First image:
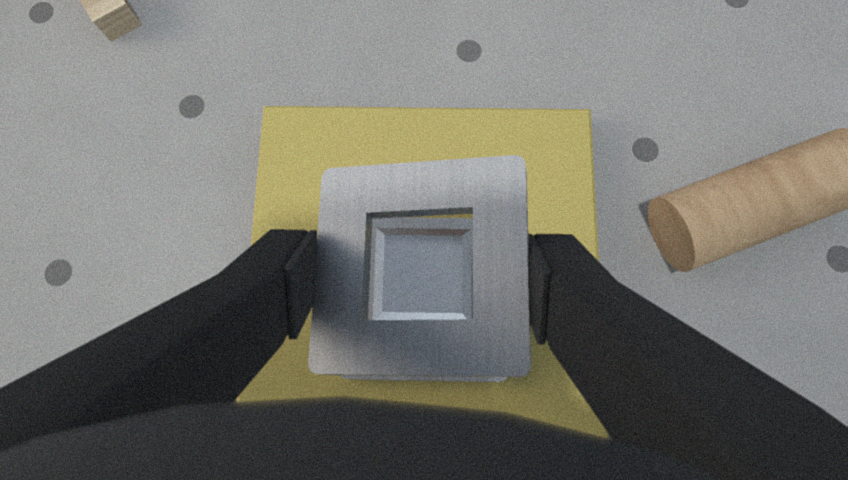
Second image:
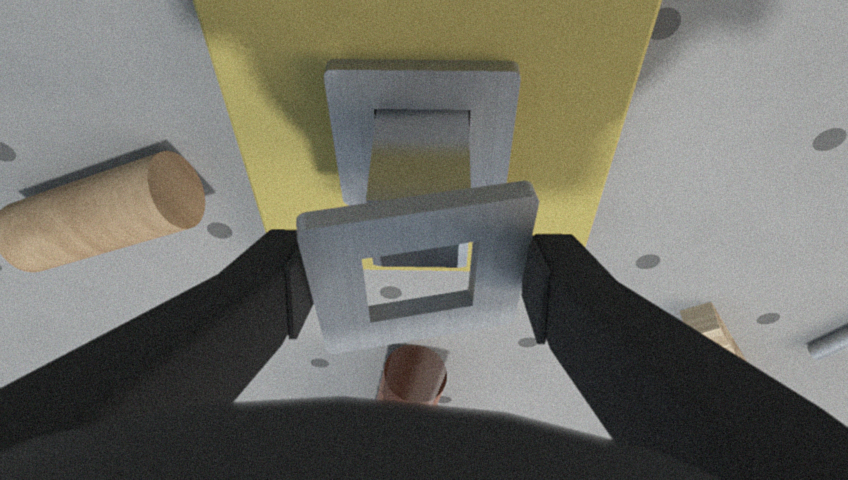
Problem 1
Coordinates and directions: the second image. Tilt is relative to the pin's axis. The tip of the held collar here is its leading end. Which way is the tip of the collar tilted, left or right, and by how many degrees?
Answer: Left, 12 degrees
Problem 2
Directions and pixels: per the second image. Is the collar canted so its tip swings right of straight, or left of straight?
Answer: Left
